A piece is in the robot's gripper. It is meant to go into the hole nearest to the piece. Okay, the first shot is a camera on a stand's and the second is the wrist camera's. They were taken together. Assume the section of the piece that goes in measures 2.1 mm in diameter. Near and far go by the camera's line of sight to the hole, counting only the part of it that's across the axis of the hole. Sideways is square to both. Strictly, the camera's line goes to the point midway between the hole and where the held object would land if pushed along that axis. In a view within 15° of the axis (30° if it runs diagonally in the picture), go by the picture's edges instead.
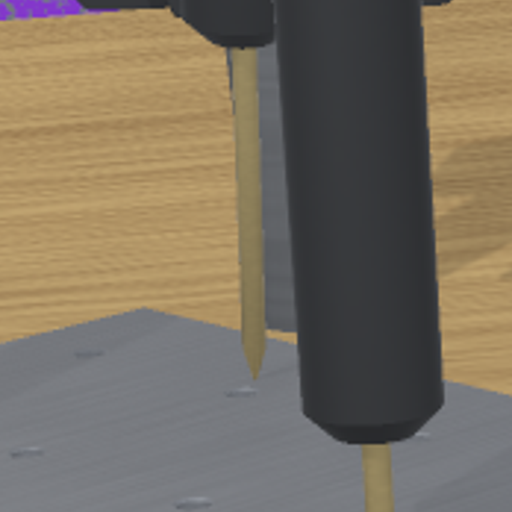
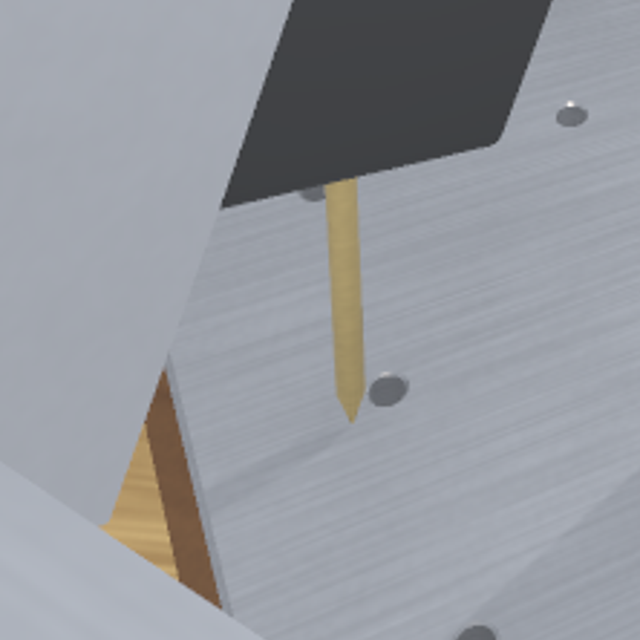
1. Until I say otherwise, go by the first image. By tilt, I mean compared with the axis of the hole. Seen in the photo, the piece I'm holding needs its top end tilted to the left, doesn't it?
Yes
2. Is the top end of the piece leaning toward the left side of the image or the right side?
Right side
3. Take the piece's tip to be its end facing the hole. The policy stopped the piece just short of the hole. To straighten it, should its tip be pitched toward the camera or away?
Its tip should be pitched toward the camera.
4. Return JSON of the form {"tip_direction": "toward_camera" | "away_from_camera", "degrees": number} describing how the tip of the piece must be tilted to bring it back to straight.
{"tip_direction": "toward_camera", "degrees": 13}
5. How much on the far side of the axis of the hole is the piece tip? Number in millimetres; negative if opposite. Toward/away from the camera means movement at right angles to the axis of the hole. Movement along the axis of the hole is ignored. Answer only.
3.3
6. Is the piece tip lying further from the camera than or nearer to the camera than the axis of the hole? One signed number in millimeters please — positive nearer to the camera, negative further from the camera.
-3.3
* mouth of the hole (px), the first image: (241, 392)
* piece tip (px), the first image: (255, 379)
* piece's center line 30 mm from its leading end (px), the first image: (244, 59)
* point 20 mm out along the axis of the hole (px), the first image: (224, 164)
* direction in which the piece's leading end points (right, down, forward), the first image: [0.02, 0.86, 0.50]
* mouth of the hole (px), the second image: (387, 388)
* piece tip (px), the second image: (352, 421)
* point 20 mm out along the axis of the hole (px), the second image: (361, 222)
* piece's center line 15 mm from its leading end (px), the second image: (344, 264)
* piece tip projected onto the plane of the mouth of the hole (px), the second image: (352, 423)
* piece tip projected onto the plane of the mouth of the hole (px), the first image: (255, 381)
